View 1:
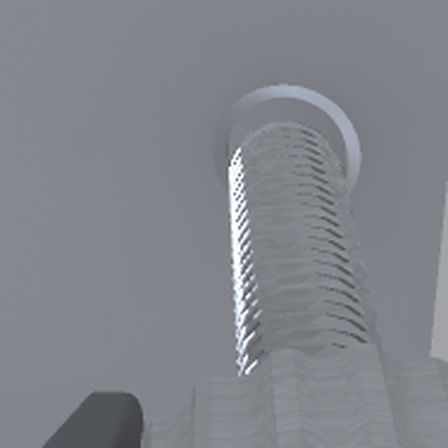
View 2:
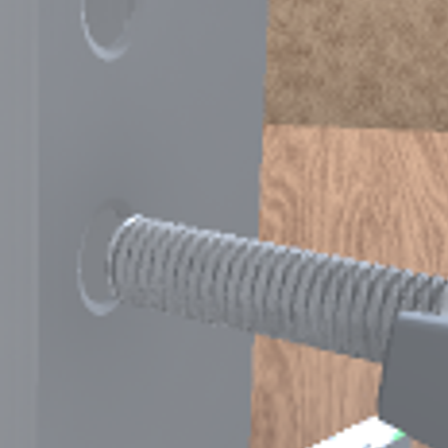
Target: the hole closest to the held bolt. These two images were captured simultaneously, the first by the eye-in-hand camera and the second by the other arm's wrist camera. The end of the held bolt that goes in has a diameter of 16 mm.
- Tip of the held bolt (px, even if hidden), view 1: [284, 172]
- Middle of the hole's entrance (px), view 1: [287, 157]
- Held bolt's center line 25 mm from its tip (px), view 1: [297, 267]
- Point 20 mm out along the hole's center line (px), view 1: [279, 229]
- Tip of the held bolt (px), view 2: [129, 258]
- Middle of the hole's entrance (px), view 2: [108, 256]
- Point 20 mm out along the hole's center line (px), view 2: [207, 273]
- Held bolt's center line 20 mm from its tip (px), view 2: [223, 279]
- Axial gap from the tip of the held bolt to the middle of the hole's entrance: 4.1 mm
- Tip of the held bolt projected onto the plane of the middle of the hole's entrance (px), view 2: [109, 255]
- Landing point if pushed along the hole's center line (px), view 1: [286, 159]
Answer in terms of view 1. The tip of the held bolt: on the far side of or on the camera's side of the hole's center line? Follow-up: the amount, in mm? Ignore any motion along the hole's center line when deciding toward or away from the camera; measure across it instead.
0.2 mm to the far side
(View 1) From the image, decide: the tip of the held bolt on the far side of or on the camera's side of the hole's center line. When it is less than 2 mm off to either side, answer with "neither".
neither
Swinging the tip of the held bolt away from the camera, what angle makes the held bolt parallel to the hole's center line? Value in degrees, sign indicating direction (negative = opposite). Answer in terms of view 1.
-1
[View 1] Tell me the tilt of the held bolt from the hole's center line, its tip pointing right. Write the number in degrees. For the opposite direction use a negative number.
-6
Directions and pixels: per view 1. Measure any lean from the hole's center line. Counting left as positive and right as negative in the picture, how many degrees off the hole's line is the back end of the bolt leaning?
-6°
